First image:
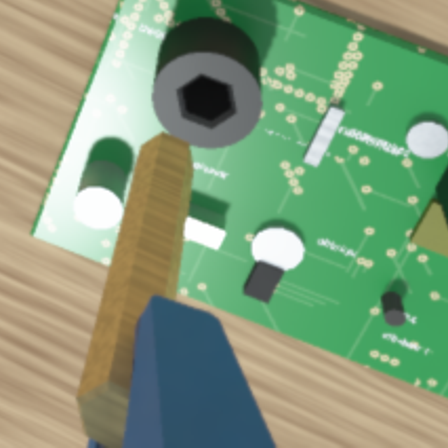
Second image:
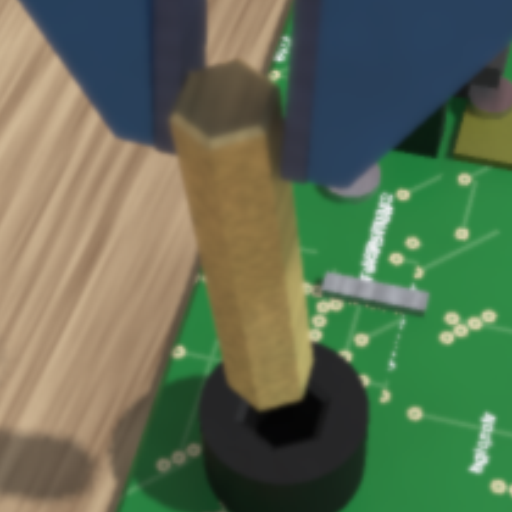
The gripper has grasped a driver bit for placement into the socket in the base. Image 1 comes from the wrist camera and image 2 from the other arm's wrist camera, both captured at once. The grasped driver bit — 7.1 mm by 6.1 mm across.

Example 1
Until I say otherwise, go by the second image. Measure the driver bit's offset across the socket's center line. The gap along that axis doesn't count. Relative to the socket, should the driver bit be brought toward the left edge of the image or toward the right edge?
It should be brought toward the right edge.
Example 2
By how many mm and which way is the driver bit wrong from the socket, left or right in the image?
1.0 mm left
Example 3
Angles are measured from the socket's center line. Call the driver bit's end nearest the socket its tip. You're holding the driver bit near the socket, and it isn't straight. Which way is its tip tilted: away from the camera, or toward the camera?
away
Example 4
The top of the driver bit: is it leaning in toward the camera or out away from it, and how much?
In toward the camera, 3 degrees
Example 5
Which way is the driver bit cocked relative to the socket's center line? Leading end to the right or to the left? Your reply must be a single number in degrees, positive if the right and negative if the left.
4
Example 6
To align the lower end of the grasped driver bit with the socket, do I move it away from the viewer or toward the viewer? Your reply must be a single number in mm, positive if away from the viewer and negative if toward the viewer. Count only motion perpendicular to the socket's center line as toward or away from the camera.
4.5
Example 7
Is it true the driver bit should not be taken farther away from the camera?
No
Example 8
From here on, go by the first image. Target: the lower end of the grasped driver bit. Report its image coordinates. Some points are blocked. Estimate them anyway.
(167, 155)
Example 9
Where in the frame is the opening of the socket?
(206, 101)
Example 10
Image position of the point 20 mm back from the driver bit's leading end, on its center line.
(143, 276)
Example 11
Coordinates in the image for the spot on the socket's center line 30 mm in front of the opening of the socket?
(198, 278)
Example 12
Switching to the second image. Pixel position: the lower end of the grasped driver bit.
(270, 374)
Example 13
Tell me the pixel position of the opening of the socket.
(283, 408)
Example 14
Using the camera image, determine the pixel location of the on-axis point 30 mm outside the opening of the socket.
(280, 203)
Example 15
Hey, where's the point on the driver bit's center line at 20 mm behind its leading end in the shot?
(247, 240)
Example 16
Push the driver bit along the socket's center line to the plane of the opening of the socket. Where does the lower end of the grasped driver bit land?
(273, 452)
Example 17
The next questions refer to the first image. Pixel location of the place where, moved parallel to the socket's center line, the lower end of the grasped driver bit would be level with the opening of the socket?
(174, 91)
